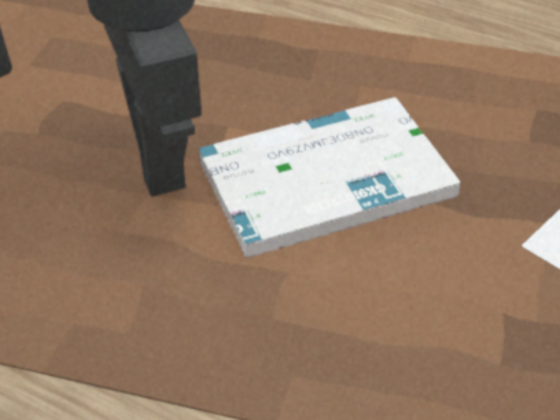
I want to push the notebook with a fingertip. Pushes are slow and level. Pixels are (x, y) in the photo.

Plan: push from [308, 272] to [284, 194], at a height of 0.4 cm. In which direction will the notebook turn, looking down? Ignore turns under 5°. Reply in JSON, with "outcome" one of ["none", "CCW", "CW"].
{"outcome": "CW"}

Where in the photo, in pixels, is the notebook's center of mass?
[326, 171]

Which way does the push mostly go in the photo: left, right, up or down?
up
